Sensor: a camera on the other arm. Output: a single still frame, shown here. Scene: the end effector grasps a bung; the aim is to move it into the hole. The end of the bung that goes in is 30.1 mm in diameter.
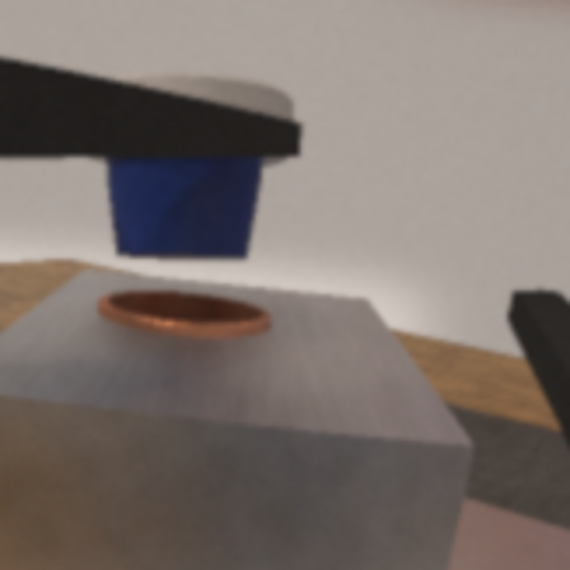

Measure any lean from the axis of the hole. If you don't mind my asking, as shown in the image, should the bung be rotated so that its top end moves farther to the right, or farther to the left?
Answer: Its top end should move 3.7° farther to the right.
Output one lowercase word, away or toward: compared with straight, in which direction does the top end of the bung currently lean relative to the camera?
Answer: away
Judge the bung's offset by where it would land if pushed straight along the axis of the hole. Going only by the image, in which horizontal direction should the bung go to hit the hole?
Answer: Rightward
